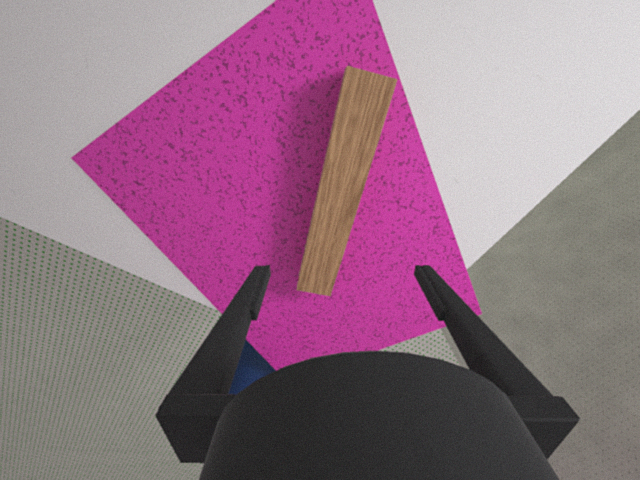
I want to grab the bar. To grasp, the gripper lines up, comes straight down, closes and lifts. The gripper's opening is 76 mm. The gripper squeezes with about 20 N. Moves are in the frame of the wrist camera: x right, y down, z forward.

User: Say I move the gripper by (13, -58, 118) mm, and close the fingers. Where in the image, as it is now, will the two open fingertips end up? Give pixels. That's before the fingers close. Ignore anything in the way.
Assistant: (306, 196) and (383, 196)

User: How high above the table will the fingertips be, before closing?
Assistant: 10 mm

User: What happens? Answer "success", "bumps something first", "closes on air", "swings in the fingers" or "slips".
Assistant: success

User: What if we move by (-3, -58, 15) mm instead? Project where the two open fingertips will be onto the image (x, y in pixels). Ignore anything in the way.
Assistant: (270, 168) and (399, 167)

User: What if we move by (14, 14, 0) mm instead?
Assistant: (297, 295) and (441, 295)

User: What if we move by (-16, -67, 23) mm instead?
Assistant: (252, 157) and (375, 157)

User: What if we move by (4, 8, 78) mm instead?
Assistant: (293, 267) and (384, 267)

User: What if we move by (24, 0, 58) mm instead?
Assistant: (317, 260) and (418, 260)

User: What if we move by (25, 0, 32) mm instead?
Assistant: (317, 263) and (434, 263)

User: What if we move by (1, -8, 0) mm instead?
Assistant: (273, 255) and (416, 255)

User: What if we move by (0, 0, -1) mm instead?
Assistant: (270, 269) and (414, 269)
